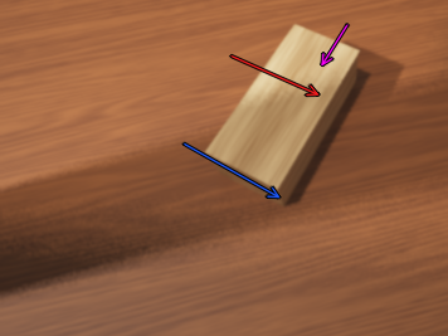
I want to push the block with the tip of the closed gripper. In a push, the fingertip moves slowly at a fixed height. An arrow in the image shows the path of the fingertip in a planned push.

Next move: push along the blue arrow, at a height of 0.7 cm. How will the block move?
It slides, and turns counterclockwise by about 50° (seen from above).
